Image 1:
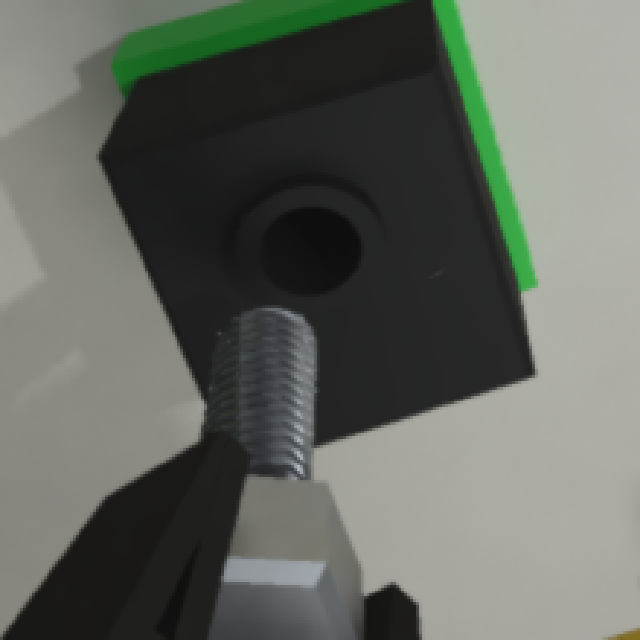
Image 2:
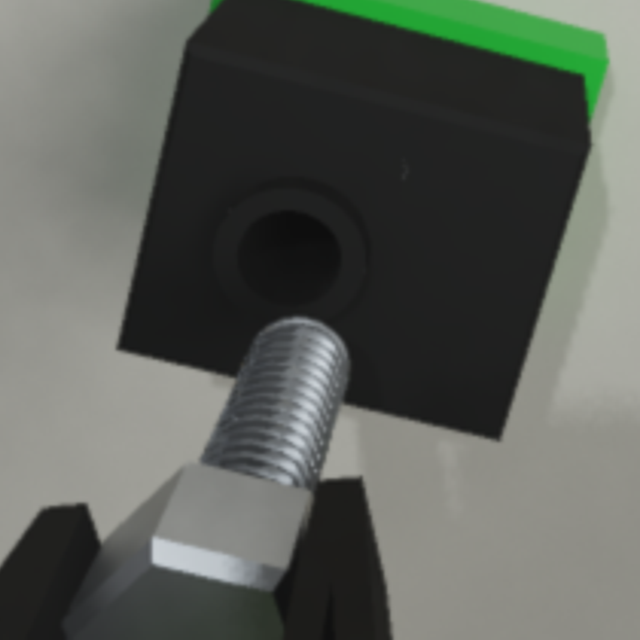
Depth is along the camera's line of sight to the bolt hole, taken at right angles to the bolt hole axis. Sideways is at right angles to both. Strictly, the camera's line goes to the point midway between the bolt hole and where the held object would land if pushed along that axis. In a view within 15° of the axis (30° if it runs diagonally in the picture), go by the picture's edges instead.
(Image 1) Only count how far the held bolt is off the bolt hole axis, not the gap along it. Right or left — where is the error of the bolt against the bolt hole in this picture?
Left
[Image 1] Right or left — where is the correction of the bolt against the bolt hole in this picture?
Right
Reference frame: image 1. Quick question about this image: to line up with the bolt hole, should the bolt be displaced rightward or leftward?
It should be displaced rightward.
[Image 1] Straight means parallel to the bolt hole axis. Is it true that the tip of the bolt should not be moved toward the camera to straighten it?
No
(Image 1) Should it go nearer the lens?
Yes
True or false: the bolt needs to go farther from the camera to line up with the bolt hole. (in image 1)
False
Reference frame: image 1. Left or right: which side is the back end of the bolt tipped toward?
Right
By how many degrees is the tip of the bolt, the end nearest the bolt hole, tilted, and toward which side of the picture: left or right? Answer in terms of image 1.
2° to the left
